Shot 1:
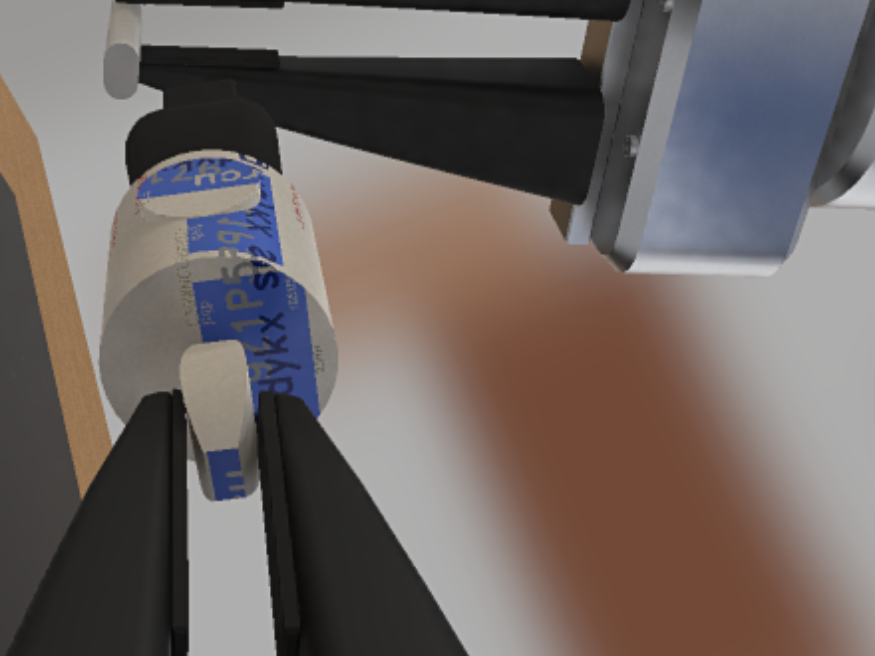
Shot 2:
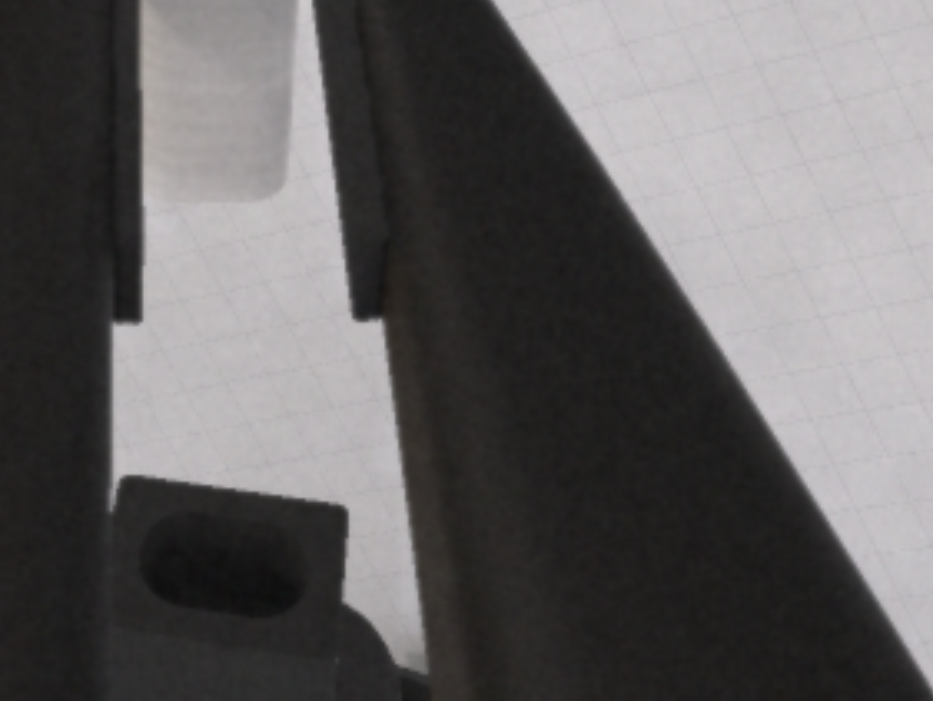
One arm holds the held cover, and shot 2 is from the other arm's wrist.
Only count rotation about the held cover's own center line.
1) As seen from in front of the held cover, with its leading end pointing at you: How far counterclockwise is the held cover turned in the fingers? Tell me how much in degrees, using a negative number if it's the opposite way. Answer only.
-10
